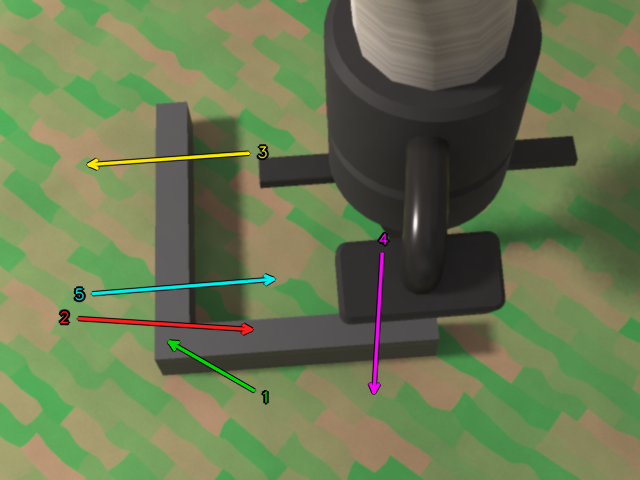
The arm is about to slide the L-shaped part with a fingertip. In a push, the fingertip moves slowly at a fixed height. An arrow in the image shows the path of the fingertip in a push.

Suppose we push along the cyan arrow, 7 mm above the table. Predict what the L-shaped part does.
It slides along with almost no turn.

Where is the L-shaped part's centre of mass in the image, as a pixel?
(236, 279)
